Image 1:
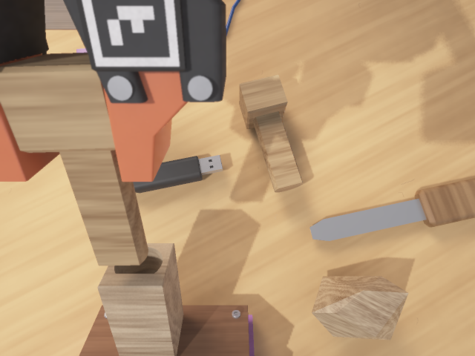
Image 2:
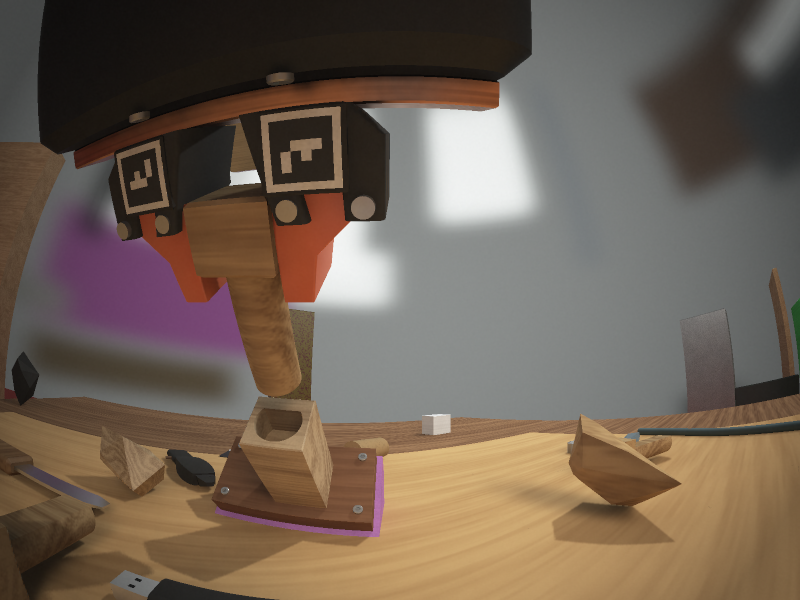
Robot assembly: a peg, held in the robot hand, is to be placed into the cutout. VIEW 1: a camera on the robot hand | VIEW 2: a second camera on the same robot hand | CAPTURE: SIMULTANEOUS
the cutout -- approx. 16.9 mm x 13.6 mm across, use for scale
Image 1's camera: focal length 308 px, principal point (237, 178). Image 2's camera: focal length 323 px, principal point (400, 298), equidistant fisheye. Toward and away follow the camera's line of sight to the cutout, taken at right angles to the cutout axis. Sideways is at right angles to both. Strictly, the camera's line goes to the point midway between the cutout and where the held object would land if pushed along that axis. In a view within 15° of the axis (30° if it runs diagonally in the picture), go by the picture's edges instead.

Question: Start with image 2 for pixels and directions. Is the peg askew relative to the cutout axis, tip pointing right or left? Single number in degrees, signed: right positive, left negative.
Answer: -2
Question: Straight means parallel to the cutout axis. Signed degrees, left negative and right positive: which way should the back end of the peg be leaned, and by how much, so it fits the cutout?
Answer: -2°
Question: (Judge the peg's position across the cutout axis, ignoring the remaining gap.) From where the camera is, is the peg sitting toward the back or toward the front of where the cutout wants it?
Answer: back
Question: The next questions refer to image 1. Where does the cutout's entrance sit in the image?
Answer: (138, 262)
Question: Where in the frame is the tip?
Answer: (123, 255)
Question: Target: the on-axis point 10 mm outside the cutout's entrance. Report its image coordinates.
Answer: (134, 241)
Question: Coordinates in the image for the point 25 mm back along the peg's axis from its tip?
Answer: (104, 188)
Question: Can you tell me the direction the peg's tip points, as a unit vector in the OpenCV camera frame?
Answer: [0.03, 0.87, 0.49]
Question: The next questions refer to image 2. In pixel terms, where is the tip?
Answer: (278, 379)
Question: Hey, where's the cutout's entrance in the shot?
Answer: (277, 421)
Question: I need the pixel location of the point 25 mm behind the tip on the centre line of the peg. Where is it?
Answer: (262, 313)
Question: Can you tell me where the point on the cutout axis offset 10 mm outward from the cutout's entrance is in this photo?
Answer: (269, 400)
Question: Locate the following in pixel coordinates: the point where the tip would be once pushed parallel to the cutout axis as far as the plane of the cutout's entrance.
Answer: (286, 403)
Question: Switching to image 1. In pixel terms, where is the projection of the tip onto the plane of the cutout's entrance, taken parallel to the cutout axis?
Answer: (129, 280)
